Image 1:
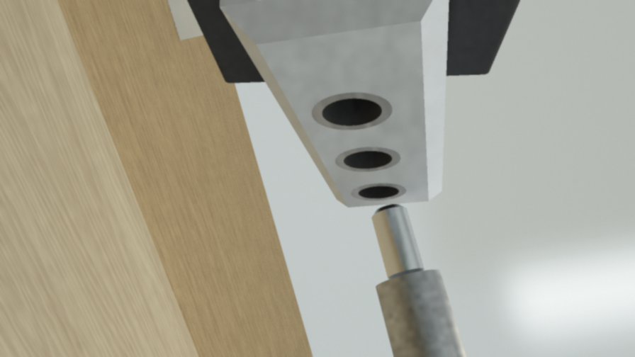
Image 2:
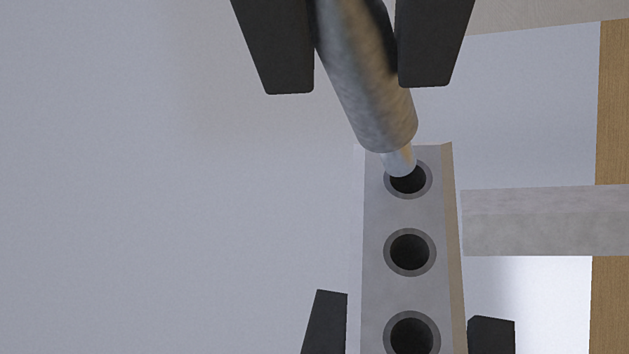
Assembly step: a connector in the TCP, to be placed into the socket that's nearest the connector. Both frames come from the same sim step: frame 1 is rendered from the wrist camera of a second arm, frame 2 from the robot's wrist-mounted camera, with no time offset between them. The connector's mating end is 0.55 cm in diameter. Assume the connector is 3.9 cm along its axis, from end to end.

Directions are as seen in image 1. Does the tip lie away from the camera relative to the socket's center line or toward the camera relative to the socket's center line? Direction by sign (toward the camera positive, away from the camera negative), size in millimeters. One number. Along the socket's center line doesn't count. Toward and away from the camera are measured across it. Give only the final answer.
-1.0

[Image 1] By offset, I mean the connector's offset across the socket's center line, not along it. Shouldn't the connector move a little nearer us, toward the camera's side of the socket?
Yes

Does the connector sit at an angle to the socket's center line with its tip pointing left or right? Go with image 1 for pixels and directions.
left

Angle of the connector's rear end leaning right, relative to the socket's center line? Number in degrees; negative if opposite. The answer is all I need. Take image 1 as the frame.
12
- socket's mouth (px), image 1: (378, 192)
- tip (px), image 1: (387, 208)
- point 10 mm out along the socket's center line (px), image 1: (382, 257)
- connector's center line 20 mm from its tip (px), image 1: (425, 342)
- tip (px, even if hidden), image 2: (400, 165)
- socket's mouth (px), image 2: (407, 178)
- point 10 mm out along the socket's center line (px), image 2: (408, 144)
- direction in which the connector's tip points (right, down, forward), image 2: [0.33, 0.50, 0.80]
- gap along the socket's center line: 2.4 mm
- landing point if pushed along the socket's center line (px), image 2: (400, 172)
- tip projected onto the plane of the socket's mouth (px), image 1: (386, 193)

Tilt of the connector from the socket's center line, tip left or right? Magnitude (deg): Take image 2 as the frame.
right, 12°

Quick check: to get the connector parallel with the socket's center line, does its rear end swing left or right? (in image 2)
right
